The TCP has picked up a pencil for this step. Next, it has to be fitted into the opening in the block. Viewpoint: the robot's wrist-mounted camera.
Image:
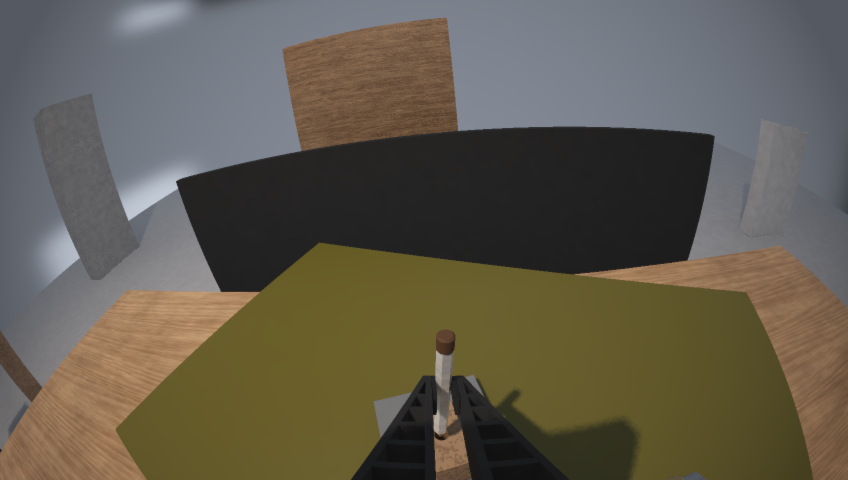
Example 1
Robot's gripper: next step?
Swing the pencil's rear end 6 degrees to the left, pivoting on its lower end. Move the pencil 1 mm to the right and 6 mm further from the camera. Then slide it straight in.
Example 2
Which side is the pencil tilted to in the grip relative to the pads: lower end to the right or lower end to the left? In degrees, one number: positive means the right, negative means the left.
1
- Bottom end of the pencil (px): (440, 436)
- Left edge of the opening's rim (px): (434, 434)
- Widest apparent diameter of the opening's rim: 15 px
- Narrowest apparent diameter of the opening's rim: 13 px
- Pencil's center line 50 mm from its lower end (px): (442, 393)
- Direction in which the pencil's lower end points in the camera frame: [0.01, 0.88, 0.48]
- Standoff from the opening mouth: 8 mm
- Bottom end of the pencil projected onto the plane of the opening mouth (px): (440, 441)
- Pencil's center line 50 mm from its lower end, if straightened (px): (432, 394)
